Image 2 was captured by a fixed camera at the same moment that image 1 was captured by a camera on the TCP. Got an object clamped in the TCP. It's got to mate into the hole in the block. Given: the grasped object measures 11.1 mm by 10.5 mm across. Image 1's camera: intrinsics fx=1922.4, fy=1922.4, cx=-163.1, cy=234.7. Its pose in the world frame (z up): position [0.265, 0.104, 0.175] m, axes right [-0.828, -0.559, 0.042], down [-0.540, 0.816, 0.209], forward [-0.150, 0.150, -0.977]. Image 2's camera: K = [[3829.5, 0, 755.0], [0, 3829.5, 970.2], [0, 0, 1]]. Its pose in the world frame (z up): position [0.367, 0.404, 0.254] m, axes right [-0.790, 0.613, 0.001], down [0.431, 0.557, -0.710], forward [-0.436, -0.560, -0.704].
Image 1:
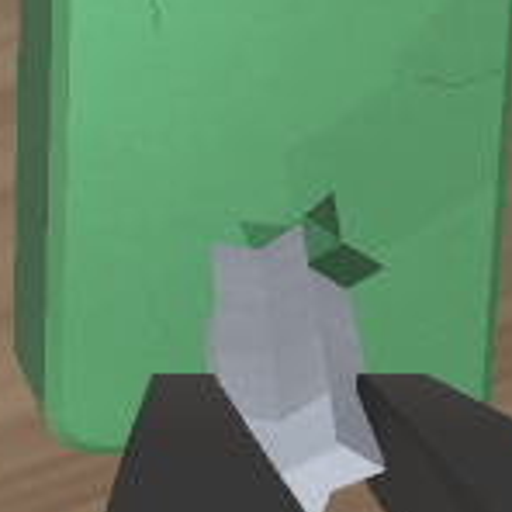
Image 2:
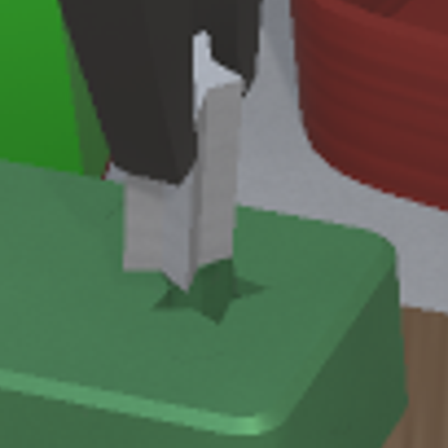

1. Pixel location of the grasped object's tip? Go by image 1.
(270, 286)

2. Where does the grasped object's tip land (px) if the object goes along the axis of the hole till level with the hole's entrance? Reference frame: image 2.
(182, 313)

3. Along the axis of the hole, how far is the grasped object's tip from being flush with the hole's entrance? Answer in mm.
8 mm

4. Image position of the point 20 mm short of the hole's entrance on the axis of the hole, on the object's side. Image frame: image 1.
(383, 332)

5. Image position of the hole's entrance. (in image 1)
(304, 268)

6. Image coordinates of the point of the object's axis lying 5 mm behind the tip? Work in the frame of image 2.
(175, 215)

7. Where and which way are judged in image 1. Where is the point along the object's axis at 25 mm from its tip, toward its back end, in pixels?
(291, 459)

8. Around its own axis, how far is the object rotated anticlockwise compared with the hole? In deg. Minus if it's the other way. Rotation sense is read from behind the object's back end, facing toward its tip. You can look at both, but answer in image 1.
0

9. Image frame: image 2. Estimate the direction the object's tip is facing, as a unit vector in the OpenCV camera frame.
[-0.16, 0.50, 0.85]

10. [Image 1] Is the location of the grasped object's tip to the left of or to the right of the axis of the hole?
Left

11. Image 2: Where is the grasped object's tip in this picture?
(174, 248)

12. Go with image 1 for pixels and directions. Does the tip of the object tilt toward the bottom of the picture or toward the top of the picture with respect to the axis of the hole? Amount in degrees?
Up, 13°

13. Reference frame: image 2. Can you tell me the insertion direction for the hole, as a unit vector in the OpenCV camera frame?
[0.00, 0.71, 0.70]

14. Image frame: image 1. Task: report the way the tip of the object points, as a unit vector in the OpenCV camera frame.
[0.15, -0.42, 0.89]

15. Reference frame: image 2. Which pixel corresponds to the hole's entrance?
(205, 288)

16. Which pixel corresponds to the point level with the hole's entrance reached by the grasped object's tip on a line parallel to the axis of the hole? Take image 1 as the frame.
(244, 263)

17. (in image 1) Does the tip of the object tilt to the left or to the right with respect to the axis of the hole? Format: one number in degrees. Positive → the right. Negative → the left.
11

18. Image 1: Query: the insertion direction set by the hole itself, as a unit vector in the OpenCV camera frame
[-0.04, -0.21, 0.98]

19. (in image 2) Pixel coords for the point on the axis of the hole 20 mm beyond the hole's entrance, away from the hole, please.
(185, 121)
